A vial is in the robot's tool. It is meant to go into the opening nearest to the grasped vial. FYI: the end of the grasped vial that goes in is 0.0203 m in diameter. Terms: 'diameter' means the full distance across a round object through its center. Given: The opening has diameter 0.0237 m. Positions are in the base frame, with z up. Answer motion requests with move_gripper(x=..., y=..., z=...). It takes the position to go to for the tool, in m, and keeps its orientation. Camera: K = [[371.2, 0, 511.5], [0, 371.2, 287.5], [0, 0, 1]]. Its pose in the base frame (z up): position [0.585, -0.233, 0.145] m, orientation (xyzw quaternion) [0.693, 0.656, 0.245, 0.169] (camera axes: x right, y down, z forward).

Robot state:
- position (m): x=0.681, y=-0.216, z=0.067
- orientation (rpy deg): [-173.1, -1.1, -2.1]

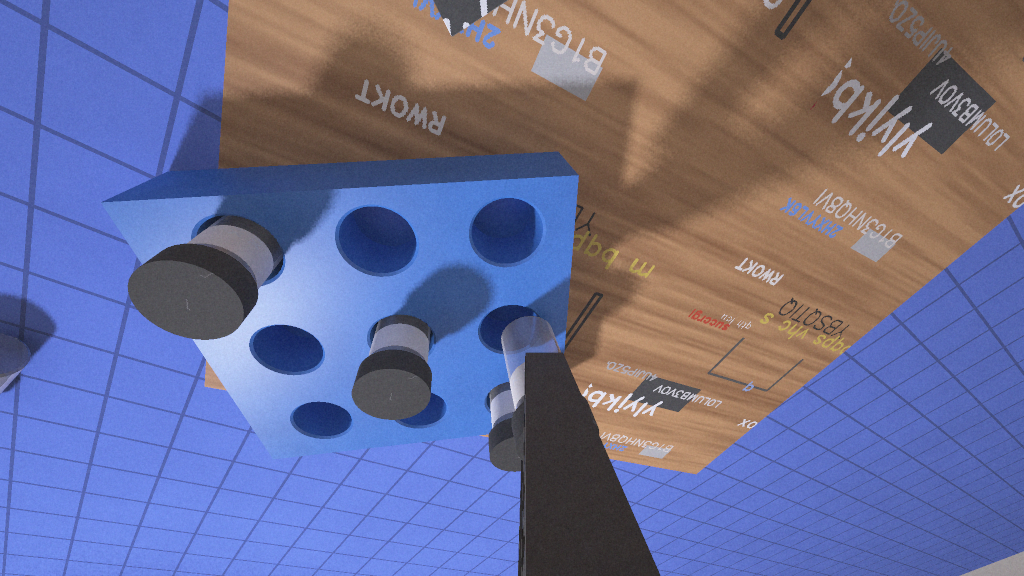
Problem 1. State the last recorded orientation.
[-173.1, -1.1, -2.1]
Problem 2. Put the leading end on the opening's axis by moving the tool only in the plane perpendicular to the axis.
move_gripper(x=0.679, y=-0.222, z=0.067)
